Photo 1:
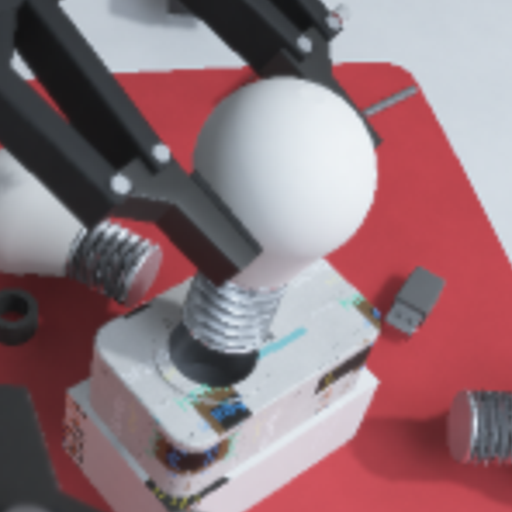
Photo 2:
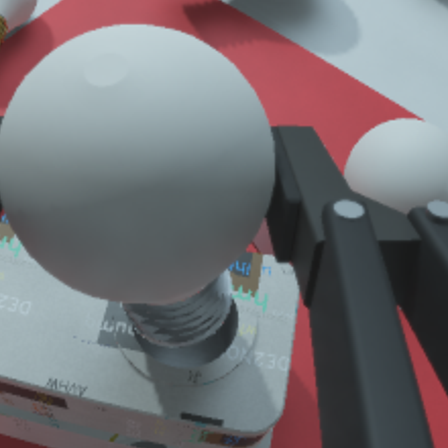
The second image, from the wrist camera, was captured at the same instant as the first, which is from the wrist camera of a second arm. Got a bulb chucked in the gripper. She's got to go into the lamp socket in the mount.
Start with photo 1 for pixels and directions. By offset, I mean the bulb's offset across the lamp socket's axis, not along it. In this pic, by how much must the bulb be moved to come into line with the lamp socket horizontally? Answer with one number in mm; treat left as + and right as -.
+1.0 mm

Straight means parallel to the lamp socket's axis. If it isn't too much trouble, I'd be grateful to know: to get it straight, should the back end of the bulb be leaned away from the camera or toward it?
Toward

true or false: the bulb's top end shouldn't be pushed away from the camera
true

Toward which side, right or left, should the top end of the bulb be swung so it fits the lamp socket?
left

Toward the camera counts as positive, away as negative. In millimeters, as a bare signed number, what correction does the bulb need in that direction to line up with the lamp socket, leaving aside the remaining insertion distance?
2.0

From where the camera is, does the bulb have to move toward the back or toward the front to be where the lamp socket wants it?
front
